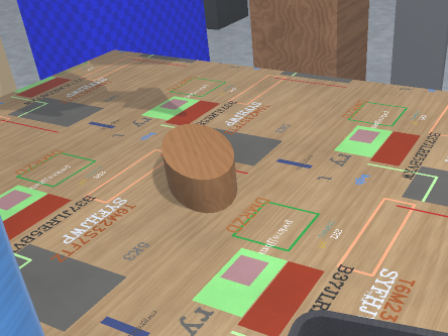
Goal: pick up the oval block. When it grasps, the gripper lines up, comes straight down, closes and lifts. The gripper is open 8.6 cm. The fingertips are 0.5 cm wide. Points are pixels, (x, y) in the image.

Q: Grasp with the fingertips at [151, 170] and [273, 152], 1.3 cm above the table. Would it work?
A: Yes.
